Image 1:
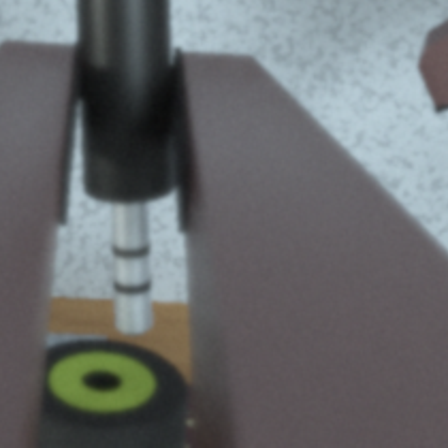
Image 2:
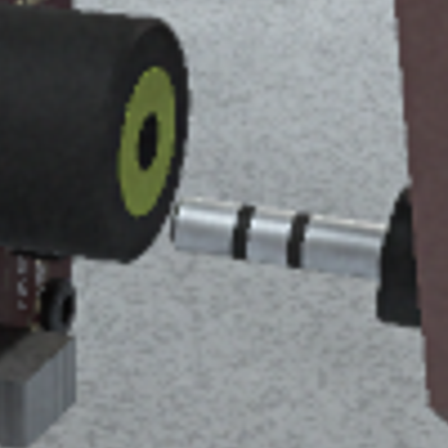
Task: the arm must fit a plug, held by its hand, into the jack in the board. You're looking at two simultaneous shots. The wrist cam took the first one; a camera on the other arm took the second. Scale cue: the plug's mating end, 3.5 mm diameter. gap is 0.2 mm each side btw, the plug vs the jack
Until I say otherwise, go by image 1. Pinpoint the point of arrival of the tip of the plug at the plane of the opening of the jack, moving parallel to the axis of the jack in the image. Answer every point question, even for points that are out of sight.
[131, 359]
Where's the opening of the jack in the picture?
[102, 381]
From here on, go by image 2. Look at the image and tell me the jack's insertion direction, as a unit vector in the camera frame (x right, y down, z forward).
[-0.87, -0.17, 0.46]
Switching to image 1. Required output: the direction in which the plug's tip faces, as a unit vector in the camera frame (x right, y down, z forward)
[0.03, 0.99, 0.15]
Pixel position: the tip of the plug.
[133, 329]
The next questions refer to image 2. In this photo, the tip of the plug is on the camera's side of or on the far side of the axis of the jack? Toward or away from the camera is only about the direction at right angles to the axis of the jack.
Camera's side
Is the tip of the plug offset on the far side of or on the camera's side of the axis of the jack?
Camera's side
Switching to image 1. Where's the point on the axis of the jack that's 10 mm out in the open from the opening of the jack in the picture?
[108, 280]
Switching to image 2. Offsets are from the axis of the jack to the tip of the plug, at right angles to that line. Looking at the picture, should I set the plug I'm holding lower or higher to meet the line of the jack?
higher
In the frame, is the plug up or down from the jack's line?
It's down from the line in the frame.
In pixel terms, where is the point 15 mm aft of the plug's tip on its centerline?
[409, 257]
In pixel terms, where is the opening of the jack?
[147, 142]
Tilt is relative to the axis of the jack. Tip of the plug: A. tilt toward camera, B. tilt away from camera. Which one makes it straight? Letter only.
B
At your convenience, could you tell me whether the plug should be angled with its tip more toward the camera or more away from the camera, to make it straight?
Away
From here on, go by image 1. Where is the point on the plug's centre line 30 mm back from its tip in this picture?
[123, 18]
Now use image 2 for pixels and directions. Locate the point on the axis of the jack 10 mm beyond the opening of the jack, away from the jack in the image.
[296, 159]
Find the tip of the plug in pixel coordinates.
[174, 222]
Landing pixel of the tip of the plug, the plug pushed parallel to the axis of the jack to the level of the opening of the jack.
[130, 216]
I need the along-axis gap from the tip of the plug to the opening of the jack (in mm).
3 mm
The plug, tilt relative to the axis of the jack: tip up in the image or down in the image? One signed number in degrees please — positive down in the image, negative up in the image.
-1
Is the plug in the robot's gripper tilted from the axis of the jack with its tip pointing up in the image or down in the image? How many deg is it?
Up, 1°
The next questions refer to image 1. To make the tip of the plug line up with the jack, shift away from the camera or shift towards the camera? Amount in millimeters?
Towards, 4 mm
